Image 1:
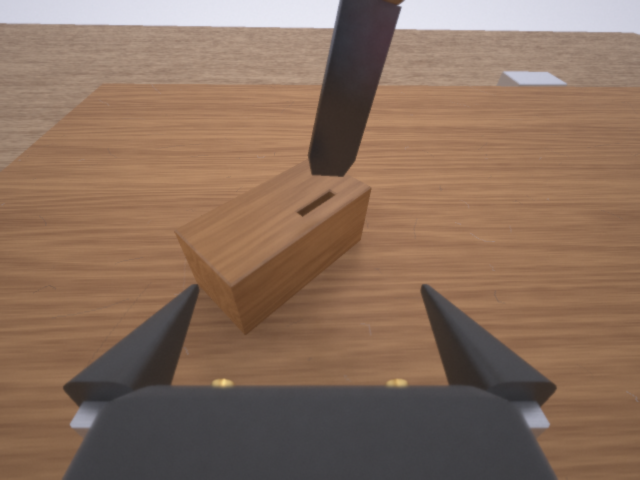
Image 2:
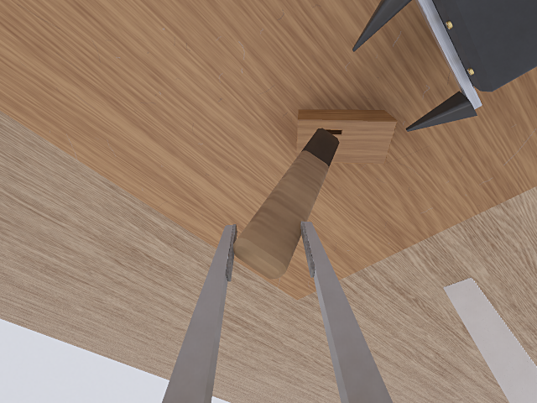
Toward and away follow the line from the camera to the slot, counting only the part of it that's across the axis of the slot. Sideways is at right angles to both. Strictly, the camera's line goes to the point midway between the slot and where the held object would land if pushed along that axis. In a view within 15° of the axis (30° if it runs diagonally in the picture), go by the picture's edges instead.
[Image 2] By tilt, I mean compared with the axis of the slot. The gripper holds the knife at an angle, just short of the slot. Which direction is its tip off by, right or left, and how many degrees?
Right, 14.5 degrees

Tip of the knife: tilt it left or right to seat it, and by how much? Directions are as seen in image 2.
Left by 14.5°

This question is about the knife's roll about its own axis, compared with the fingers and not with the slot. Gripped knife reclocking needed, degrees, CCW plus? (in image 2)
+27.9°

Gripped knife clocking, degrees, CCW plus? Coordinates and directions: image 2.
-27.9°

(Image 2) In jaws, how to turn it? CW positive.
-27.9°

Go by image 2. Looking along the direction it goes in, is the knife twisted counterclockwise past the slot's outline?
No.

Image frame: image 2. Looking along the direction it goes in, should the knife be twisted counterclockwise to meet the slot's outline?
Yes.

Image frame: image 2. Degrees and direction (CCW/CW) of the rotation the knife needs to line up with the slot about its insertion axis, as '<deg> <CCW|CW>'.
28.1 CCW

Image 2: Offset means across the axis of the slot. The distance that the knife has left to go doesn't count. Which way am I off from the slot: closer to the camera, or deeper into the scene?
Closer to the camera.

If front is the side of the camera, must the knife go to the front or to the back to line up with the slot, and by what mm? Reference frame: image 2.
To the back, 4.5 mm.

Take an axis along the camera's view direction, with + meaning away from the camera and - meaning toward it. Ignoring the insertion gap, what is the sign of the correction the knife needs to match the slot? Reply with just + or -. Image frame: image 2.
+
